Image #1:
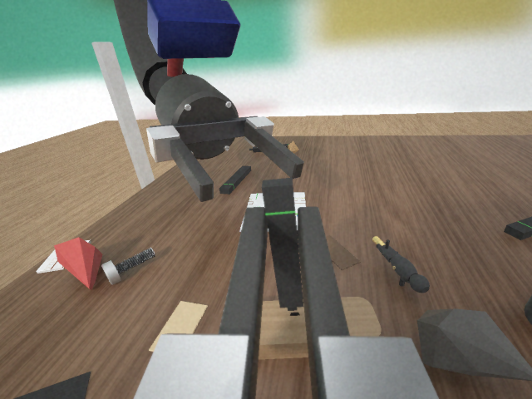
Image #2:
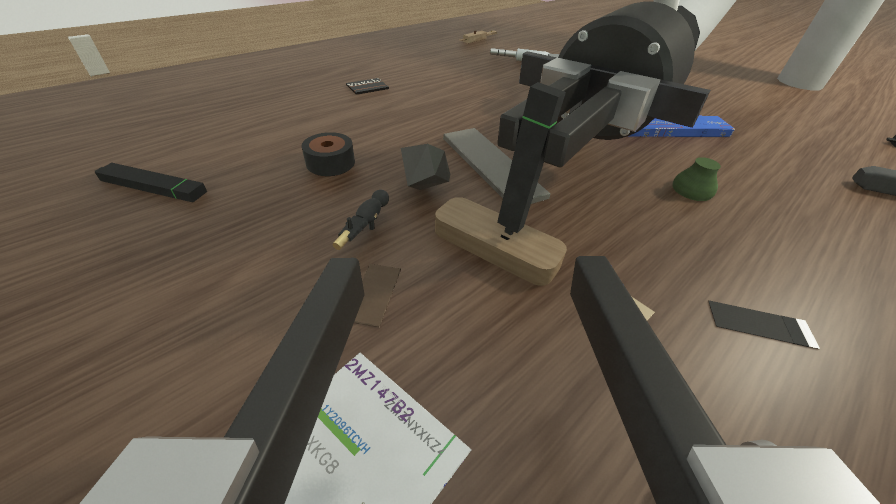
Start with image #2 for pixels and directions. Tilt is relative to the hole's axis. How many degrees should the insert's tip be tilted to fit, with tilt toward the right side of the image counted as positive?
2.9°

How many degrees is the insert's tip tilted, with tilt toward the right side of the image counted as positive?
-2.9°

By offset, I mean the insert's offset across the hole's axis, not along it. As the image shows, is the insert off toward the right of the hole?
Yes
